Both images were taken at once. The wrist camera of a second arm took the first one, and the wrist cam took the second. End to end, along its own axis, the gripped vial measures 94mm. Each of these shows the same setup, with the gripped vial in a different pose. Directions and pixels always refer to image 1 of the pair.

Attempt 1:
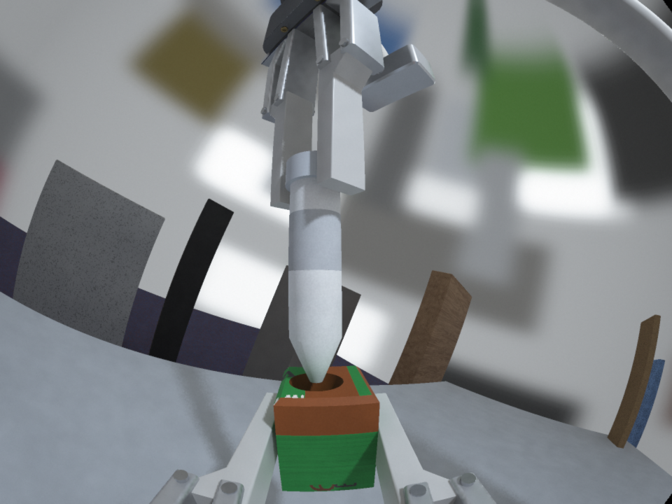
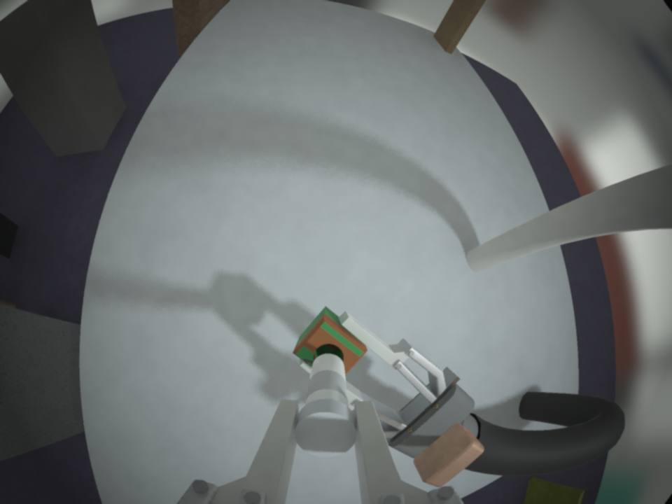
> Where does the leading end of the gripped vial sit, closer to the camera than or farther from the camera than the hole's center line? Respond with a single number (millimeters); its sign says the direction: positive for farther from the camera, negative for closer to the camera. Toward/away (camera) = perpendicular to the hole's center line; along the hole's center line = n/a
0.0

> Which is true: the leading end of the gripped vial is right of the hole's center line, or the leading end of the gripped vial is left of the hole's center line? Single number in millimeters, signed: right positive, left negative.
0.0

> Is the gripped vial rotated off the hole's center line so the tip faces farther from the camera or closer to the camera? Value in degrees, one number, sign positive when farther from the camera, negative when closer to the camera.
0
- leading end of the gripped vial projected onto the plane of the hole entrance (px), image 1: (316, 381)

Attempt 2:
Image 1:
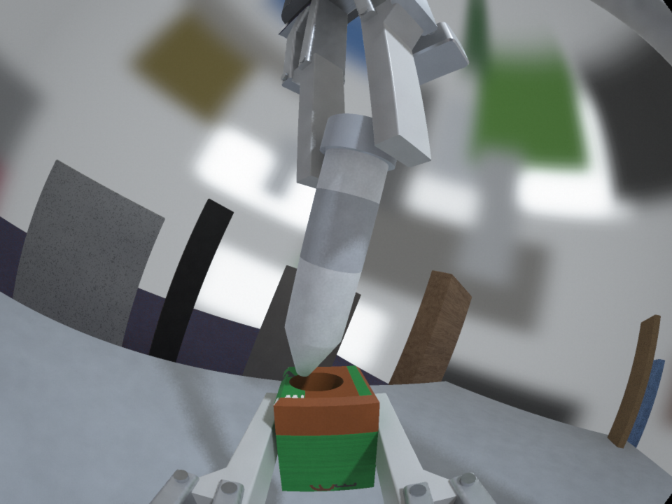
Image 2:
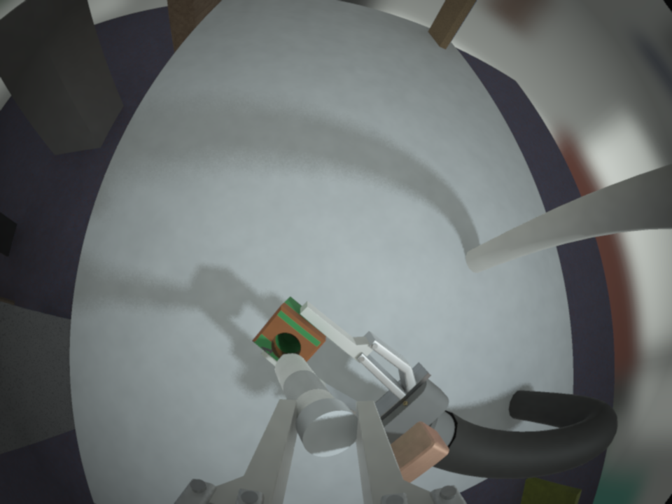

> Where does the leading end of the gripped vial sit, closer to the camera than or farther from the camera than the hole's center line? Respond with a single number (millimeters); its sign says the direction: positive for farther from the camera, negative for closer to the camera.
-4.1

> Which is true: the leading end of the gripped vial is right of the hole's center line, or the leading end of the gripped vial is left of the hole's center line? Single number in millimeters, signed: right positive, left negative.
-5.4

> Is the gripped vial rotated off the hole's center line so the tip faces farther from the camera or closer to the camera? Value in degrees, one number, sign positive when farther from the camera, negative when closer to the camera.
18
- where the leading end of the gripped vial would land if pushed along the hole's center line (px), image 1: (303, 384)

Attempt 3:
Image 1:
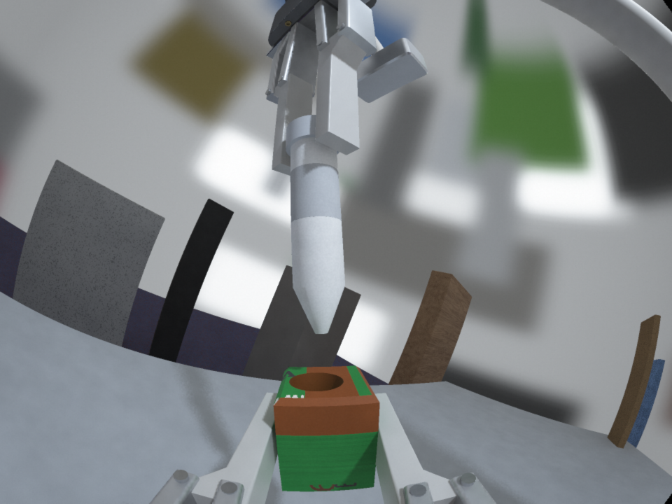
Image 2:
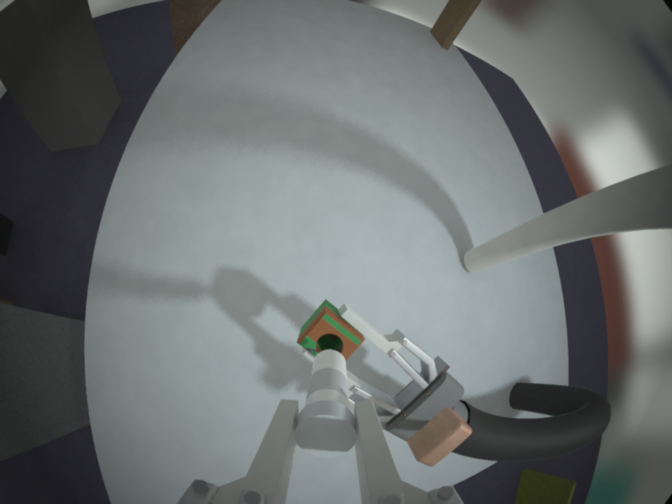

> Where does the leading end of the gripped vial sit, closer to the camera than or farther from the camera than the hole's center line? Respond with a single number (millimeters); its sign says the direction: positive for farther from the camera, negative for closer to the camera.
1.8

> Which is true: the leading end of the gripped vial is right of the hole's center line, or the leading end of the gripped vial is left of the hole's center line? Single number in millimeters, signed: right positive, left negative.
2.4

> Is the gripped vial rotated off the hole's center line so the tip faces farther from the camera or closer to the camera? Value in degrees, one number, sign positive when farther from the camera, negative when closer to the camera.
-1
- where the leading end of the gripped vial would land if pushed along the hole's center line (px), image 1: (322, 379)

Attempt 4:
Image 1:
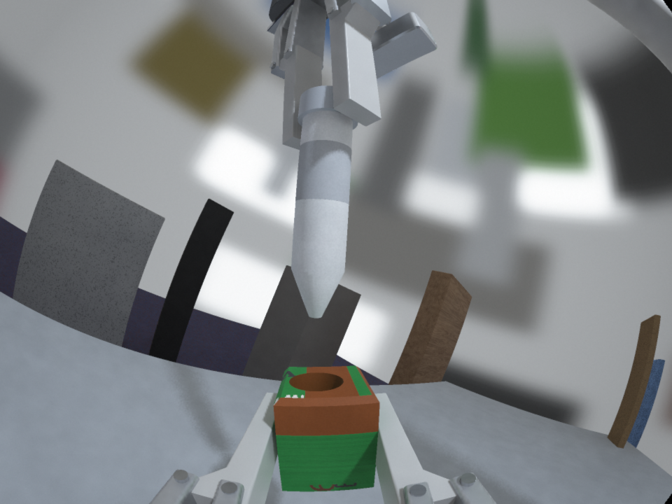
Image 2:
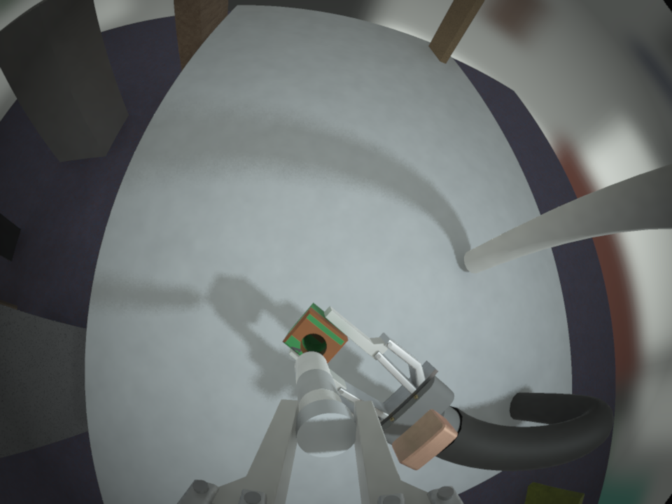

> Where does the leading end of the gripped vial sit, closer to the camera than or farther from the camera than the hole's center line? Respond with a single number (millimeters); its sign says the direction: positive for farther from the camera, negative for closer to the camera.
2.2

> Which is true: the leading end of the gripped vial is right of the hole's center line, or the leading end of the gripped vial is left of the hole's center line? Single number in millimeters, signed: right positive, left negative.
0.0

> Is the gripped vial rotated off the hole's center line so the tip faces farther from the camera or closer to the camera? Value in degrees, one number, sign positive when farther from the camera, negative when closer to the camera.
10
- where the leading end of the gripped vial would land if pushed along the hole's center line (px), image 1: (316, 379)
